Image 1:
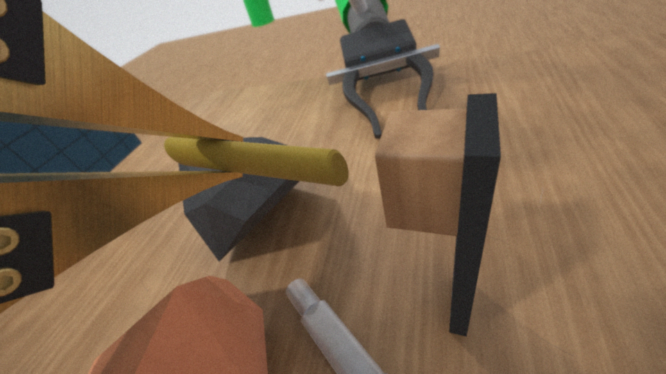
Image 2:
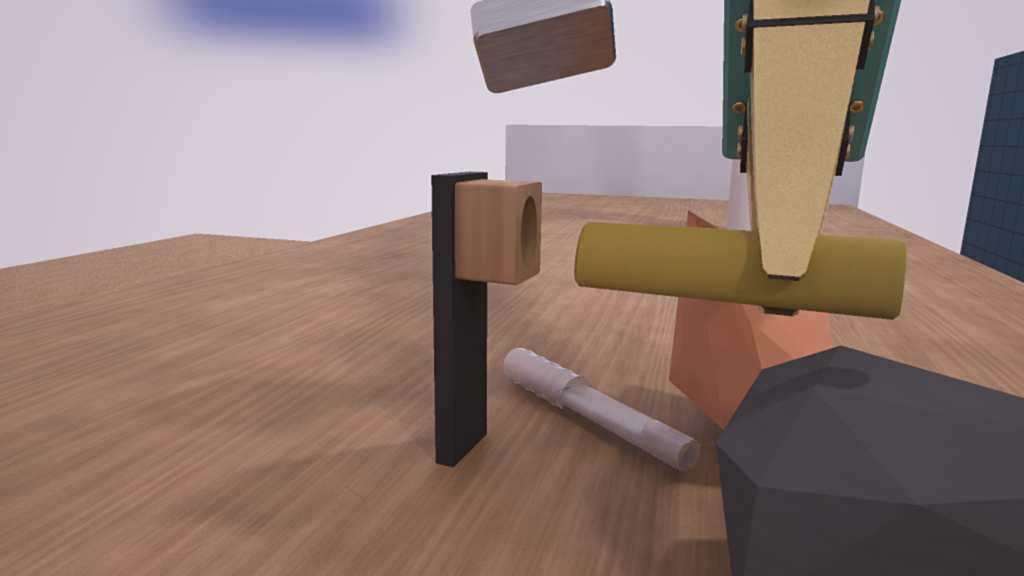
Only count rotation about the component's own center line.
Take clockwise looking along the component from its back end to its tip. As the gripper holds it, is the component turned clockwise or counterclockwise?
counterclockwise
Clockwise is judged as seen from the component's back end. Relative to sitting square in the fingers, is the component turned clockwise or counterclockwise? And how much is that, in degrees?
counterclockwise, 25°
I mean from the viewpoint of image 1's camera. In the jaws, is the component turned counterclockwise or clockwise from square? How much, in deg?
clockwise, 25°
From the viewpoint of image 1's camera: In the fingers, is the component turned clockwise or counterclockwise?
clockwise
